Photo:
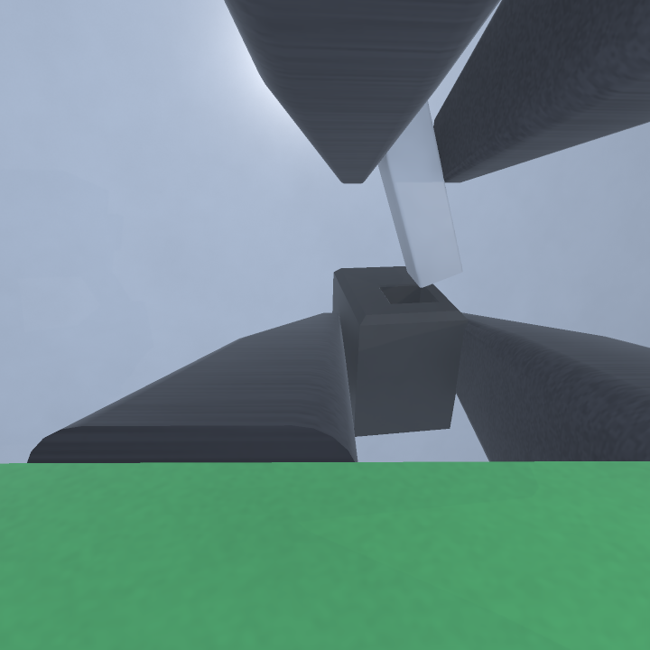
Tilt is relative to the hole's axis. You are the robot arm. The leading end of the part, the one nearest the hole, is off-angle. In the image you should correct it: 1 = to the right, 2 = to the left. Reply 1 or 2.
2
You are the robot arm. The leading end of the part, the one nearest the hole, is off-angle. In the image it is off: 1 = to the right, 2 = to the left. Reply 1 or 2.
1
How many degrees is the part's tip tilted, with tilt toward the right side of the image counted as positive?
18°
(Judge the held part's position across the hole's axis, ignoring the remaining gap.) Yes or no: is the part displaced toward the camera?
No
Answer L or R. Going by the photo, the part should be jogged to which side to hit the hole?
L
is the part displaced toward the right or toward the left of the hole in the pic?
toward the right
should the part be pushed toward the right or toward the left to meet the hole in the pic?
toward the left
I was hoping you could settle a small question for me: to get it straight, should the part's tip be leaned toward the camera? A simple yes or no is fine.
Yes
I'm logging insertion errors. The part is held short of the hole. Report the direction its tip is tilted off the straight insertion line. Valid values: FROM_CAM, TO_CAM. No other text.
FROM_CAM
